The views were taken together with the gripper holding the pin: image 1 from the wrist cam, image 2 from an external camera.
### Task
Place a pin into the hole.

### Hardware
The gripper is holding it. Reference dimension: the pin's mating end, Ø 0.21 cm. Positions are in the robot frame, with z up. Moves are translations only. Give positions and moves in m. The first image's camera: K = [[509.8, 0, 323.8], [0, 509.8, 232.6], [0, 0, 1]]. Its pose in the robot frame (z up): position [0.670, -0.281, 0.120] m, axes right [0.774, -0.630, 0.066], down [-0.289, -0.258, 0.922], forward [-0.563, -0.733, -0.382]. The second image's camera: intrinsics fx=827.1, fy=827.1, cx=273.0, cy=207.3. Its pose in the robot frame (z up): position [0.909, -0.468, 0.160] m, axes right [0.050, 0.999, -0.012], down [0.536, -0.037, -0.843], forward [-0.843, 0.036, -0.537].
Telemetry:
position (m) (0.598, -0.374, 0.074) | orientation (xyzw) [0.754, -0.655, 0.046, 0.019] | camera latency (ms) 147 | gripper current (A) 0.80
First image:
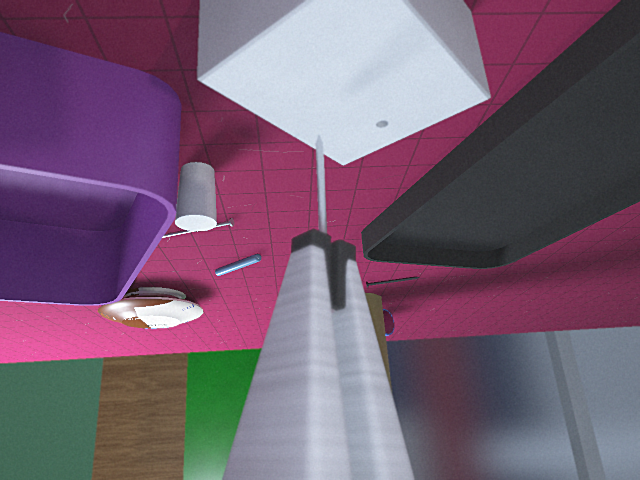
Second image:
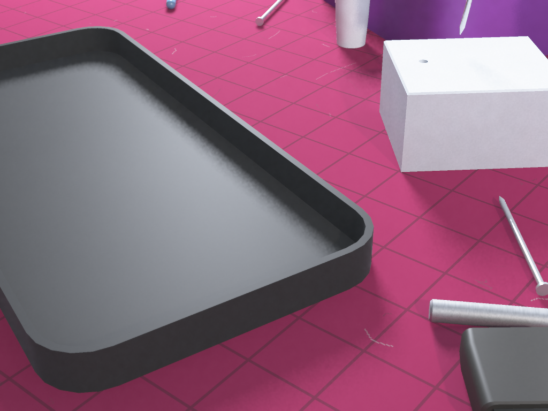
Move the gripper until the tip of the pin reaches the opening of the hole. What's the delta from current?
(0.011, -0.017, -0.006)
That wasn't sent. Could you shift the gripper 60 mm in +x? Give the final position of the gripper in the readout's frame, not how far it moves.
(0.658, -0.374, 0.074)
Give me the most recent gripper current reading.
0.80 A
